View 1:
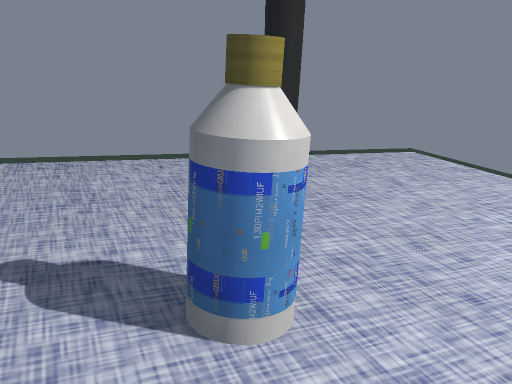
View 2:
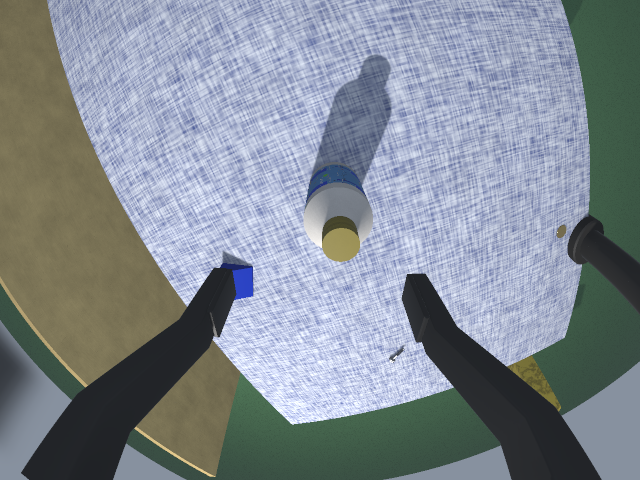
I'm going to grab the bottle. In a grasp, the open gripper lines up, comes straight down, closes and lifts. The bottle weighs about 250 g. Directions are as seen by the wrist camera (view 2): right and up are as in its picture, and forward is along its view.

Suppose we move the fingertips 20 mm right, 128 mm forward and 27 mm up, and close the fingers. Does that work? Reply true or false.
true

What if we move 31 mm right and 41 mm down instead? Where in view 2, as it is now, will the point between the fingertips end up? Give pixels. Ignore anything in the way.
[393, 379]

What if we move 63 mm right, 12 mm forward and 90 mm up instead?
[446, 92]

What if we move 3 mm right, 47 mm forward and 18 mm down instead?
[324, 304]

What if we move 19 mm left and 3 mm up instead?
[269, 276]

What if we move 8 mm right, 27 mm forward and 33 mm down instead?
[336, 343]

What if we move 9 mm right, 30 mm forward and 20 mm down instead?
[338, 316]

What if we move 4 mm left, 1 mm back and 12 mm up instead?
[309, 253]
